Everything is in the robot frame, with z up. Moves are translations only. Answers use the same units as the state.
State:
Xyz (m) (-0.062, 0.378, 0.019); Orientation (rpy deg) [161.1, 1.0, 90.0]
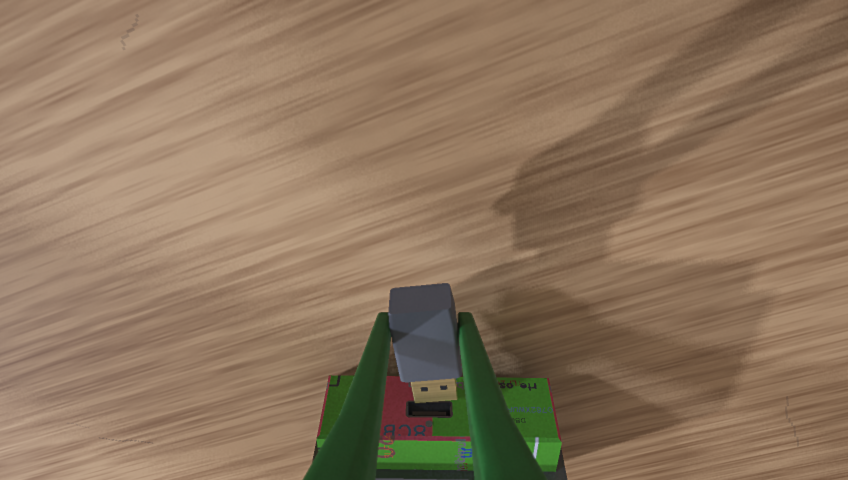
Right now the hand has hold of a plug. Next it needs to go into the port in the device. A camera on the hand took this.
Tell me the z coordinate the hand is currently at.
0.019 m
